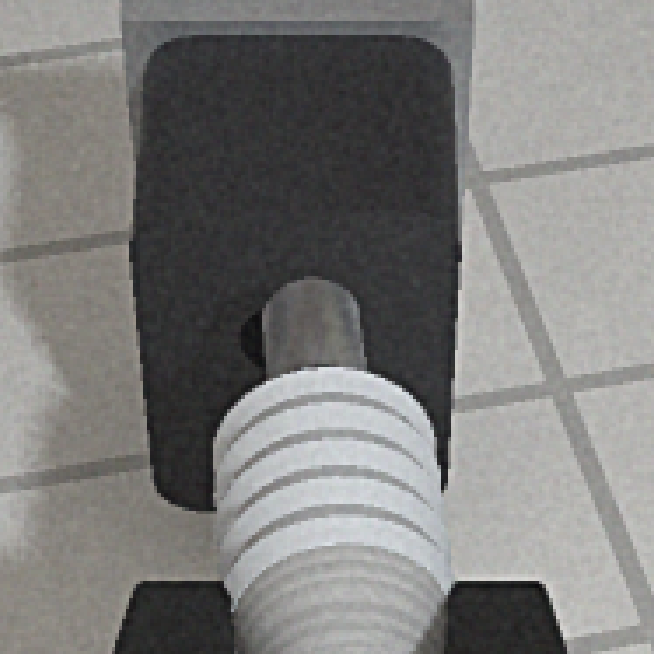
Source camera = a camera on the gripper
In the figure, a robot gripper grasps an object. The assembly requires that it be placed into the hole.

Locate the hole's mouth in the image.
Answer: (290, 340)

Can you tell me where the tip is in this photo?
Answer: (310, 316)

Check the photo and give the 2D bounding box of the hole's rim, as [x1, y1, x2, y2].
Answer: [239, 304, 340, 374]

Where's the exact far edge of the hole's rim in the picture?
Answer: (289, 374)

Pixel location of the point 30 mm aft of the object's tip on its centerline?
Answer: (333, 554)

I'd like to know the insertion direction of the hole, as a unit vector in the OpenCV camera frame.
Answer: [0.00, -0.80, 0.60]

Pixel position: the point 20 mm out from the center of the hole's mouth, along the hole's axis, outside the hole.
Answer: (286, 503)

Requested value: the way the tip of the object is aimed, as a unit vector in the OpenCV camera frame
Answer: [-0.07, -0.71, 0.70]

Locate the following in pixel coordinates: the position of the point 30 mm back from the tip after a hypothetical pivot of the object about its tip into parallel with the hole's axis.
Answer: (307, 593)

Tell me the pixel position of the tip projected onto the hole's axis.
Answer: (288, 427)

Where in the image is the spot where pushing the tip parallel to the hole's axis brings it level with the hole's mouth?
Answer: (311, 226)

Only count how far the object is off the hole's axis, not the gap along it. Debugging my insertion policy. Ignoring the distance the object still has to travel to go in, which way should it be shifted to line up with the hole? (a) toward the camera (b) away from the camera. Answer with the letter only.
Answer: b

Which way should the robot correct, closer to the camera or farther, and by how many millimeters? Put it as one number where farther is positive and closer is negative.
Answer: +14.4 mm

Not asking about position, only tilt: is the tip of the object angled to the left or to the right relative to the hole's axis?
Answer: left

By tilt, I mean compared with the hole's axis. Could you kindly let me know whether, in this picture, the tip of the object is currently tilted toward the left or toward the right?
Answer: The tip is tilted toward the left.

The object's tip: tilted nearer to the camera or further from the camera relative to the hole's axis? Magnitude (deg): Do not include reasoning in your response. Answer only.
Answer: further, 8 deg

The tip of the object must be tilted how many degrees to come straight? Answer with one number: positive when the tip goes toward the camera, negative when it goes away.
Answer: +8°

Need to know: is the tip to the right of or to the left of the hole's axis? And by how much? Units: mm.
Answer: right, 1.8 mm

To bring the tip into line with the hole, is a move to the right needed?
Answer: no
